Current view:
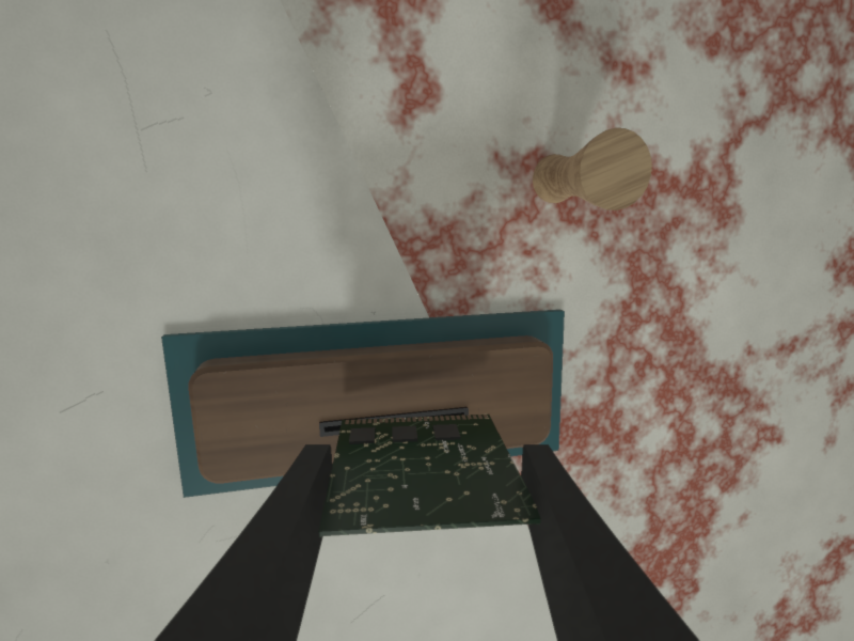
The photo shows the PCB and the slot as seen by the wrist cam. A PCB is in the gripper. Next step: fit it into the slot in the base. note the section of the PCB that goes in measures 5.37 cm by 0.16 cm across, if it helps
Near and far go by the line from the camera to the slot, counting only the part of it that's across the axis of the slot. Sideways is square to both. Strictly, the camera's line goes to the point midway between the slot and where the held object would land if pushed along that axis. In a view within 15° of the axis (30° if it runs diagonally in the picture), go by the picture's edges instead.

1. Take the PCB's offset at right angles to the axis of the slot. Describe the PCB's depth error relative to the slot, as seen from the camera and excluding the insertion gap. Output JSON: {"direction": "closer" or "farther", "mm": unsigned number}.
{"direction": "closer", "mm": 2.5}
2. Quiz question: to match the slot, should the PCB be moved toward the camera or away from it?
Away from it
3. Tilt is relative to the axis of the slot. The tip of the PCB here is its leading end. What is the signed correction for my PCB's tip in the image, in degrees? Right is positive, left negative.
-7°
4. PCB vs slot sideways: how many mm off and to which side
7.3 mm, right
